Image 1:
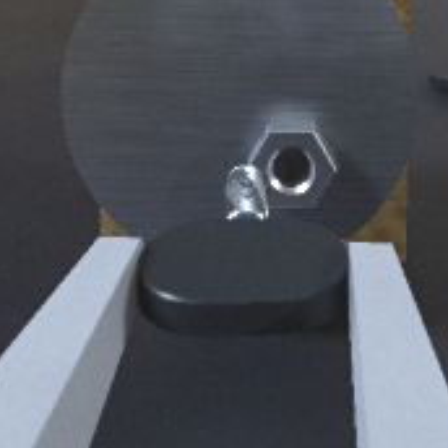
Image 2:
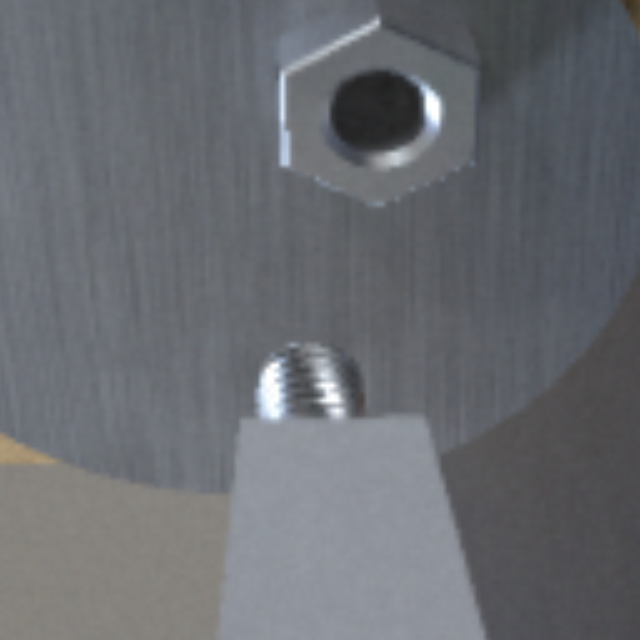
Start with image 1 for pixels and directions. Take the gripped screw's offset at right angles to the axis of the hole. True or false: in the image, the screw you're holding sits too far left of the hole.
True
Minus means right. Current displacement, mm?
8.5 mm
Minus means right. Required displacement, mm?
-8.5 mm
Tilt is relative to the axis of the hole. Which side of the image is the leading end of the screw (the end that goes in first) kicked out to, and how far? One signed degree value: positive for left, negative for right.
5°
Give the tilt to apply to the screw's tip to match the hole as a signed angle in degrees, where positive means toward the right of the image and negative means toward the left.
+5°
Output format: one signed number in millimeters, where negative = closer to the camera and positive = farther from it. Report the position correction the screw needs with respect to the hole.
6.3
